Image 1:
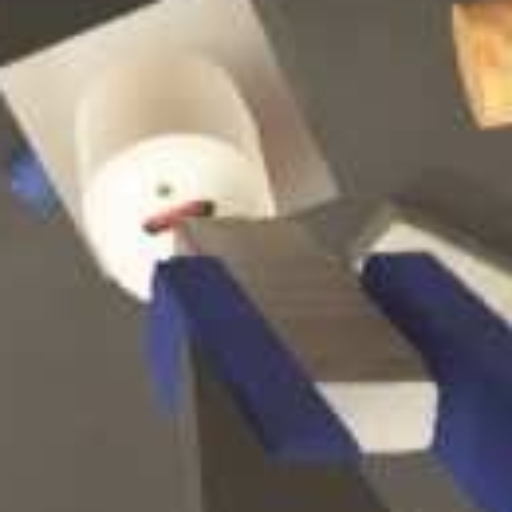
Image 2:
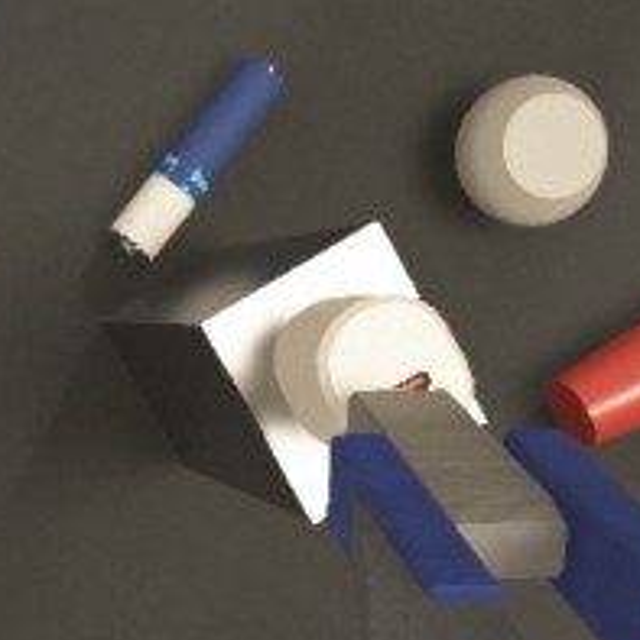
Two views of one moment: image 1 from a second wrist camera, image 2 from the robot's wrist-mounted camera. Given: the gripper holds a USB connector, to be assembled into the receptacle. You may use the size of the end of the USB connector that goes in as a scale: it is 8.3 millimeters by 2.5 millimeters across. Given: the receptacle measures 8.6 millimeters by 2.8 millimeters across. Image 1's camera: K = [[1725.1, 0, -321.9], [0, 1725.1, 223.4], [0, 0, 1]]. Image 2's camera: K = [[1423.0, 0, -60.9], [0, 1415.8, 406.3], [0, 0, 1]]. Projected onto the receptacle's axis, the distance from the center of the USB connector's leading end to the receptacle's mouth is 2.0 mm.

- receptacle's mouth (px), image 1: (178, 217)
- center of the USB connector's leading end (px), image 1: (215, 226)
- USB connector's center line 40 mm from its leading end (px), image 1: (332, 375)
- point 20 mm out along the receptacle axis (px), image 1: (197, 327)
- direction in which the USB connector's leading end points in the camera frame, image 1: [0.03, -0.34, 0.94]
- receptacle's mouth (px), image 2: (404, 391)
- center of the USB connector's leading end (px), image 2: (383, 396)
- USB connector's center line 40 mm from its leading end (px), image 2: (480, 516)
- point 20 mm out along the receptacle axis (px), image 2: (470, 400)
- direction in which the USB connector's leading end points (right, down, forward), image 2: [0.03, -0.34, 0.94]
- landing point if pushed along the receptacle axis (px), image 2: (377, 395)
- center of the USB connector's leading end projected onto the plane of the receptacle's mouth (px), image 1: (213, 215)

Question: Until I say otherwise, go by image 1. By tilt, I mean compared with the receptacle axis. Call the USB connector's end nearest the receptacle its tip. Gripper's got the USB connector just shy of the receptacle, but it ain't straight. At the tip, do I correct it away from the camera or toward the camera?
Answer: Toward

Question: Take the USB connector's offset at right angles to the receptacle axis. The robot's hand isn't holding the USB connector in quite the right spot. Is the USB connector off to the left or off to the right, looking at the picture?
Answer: It's off to the right.

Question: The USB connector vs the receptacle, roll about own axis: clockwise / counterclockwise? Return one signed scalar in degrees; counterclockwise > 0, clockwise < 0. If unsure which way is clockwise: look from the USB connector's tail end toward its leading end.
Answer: -28

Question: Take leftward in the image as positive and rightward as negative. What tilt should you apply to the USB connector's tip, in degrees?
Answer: -10°

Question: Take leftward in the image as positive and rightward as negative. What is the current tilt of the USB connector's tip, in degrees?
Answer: 10°
